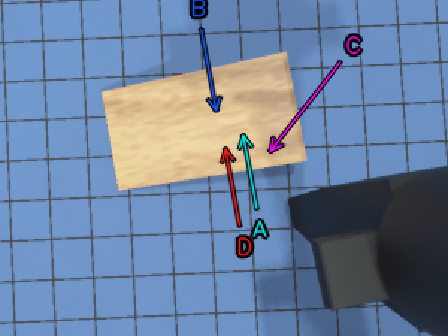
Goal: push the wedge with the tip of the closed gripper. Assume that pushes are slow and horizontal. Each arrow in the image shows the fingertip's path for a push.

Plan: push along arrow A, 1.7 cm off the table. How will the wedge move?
It slides, and turns counterclockwise by about 10° (seen from above).
